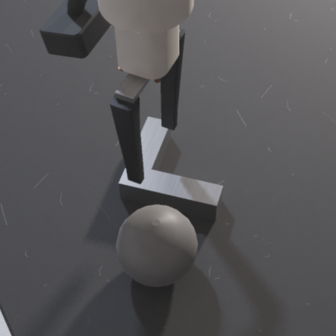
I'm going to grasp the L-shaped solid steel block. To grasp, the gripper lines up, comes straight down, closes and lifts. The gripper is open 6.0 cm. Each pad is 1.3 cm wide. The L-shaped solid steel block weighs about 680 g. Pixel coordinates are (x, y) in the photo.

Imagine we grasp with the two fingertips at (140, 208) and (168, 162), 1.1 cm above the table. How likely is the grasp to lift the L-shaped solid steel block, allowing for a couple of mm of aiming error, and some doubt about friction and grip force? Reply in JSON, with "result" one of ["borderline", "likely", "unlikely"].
{"result": "likely"}
